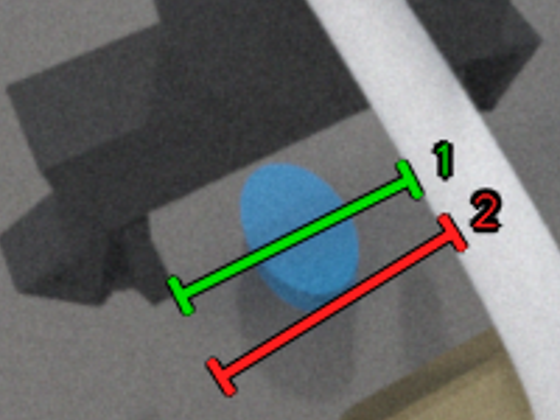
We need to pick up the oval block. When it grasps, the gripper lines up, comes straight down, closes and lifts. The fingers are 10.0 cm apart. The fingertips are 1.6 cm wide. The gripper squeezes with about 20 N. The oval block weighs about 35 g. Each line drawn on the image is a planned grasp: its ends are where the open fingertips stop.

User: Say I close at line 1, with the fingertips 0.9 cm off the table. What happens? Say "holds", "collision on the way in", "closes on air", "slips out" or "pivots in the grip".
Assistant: holds
